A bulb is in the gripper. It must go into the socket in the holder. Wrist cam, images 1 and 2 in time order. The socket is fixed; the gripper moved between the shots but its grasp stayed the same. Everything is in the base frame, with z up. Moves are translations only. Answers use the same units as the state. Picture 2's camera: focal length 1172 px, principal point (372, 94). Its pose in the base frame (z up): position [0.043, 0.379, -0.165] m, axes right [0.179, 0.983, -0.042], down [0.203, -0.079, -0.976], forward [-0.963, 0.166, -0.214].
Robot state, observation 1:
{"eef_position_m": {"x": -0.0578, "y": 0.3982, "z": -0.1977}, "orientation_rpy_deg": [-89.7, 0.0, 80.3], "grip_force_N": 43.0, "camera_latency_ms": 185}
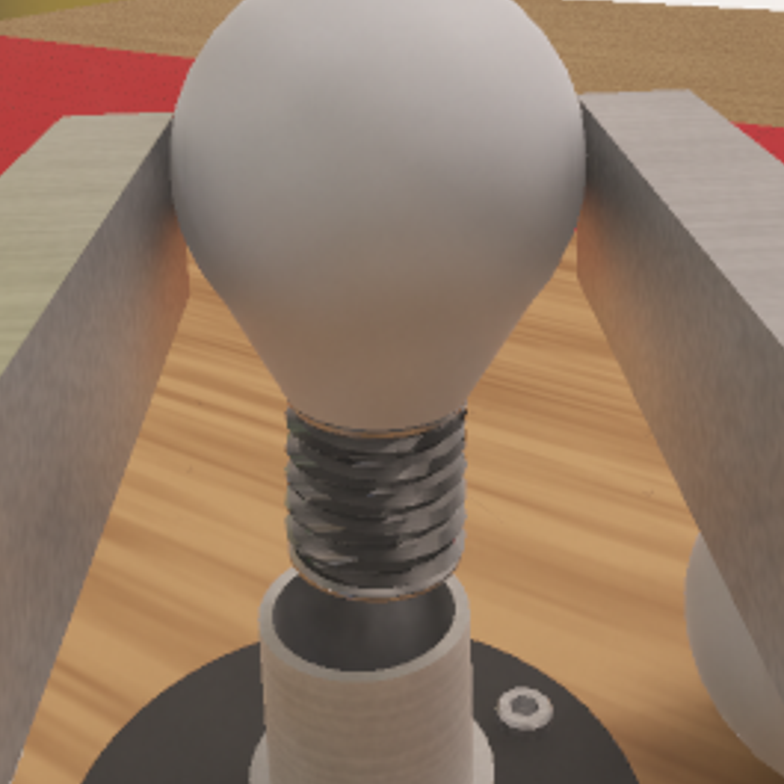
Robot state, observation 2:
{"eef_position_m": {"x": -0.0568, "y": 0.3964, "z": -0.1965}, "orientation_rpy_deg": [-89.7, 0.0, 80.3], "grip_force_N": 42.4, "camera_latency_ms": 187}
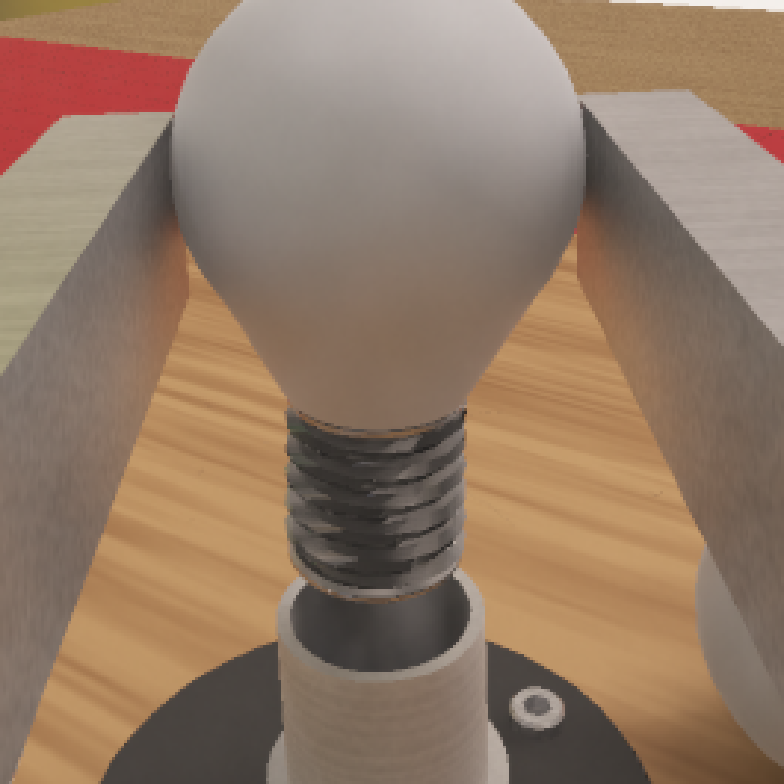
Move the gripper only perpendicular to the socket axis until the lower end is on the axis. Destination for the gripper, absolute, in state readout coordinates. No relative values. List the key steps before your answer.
Now at {"x": -0.0568, "y": 0.3964, "z": -0.1965}
Move by {"x": -0.0036, "y": 0.0008, "z": 0.0000}
x: -0.0568 - 0.0036 = -0.0604
y: 0.3964 + 0.0008 = 0.3972
z: -0.1965 + 0.0000 = -0.1965
=> {"x": -0.0604, "y": 0.3972, "z": -0.1965}
